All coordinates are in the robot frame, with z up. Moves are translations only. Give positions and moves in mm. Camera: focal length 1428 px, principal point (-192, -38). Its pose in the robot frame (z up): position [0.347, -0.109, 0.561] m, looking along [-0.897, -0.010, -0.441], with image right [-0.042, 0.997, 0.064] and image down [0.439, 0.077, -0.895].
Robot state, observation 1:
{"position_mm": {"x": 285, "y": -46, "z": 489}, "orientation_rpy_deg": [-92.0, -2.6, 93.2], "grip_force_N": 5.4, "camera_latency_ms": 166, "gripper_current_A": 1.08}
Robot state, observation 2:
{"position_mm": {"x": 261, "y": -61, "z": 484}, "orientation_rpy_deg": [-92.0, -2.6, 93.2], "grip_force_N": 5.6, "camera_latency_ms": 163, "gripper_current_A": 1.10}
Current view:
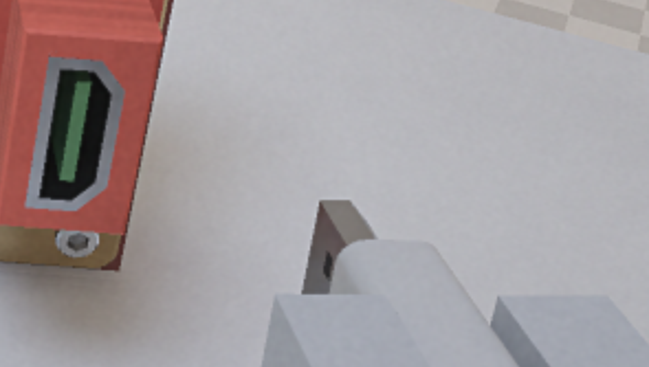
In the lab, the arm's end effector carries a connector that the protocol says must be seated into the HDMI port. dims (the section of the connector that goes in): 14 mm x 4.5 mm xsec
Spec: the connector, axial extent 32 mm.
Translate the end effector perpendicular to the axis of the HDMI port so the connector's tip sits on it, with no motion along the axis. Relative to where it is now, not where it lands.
{"x": 0, "y": -22, "z": 4}
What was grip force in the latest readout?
5.6 N
